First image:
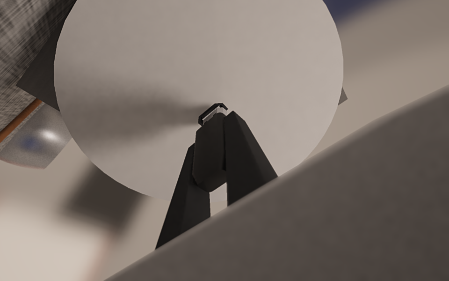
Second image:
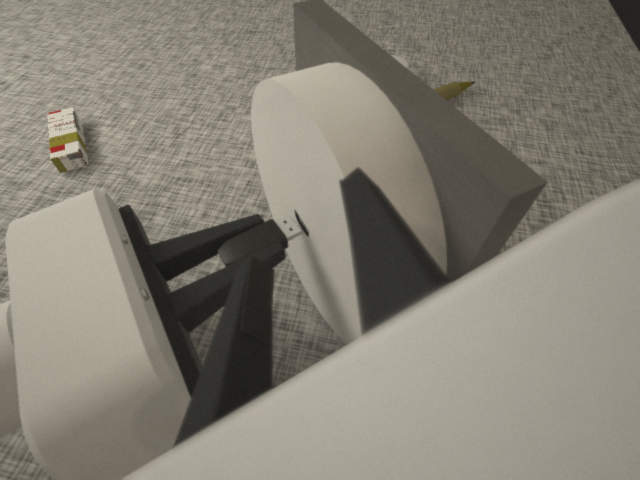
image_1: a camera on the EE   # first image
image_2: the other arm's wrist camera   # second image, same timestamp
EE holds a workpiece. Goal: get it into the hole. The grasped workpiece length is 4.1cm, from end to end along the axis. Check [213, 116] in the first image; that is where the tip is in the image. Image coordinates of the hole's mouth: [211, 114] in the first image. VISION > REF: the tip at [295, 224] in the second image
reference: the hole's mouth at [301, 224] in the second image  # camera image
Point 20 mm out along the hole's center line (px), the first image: [215, 138]
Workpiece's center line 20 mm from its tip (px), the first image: [213, 142]
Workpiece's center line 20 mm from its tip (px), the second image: [261, 242]
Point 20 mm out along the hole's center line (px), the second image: [266, 238]
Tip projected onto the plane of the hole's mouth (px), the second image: [300, 222]
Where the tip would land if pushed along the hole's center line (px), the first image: [212, 113]
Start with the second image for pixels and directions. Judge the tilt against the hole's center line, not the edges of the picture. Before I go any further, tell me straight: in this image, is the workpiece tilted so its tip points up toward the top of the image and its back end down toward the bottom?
Yes
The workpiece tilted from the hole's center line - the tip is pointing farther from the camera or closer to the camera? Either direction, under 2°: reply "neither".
neither
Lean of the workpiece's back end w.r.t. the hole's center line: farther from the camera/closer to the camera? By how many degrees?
0.9° closer
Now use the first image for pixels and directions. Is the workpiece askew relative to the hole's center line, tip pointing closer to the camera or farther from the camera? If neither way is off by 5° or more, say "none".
none
